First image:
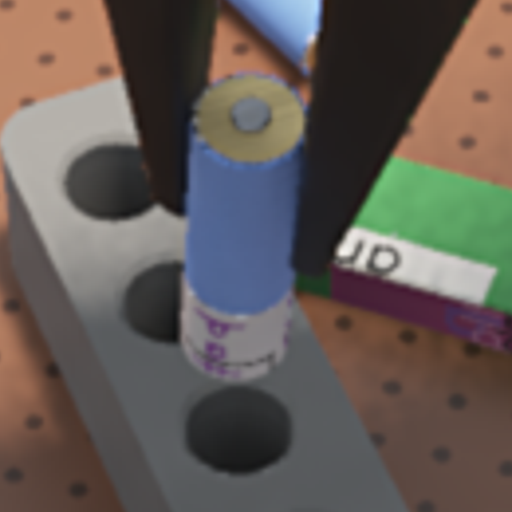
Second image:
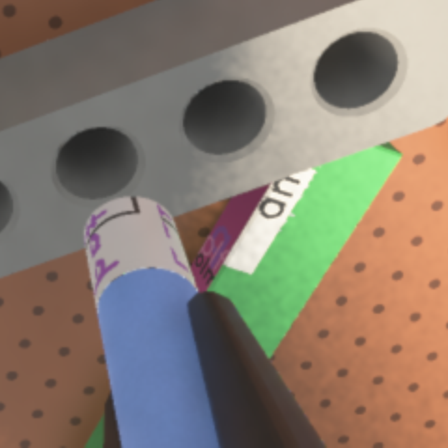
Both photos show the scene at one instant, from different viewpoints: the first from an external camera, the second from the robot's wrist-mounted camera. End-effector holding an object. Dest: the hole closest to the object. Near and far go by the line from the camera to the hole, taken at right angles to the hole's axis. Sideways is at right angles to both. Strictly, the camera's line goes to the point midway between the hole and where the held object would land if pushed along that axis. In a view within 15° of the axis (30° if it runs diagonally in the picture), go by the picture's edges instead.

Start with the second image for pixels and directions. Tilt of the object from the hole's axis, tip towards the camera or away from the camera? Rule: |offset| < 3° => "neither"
neither
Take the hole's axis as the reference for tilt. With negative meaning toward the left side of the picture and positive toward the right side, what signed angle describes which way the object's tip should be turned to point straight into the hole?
-6°
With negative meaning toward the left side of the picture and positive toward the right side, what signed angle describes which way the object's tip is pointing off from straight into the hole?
+6°
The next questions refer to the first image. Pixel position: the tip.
[234, 336]
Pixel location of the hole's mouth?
[239, 425]
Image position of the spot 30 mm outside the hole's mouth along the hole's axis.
[236, 290]
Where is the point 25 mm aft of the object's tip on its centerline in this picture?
[242, 232]
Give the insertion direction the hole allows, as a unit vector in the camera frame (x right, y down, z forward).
[0.04, 0.62, 0.78]
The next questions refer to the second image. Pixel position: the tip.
[129, 232]
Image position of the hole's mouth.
[98, 167]
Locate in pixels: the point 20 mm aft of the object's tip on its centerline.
[153, 326]
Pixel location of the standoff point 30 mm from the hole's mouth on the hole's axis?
[146, 274]
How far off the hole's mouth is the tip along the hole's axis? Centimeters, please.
2.01 cm
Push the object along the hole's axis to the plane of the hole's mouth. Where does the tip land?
[98, 165]
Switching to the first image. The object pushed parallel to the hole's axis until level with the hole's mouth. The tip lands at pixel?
[236, 424]
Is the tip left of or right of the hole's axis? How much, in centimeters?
0.04 cm left
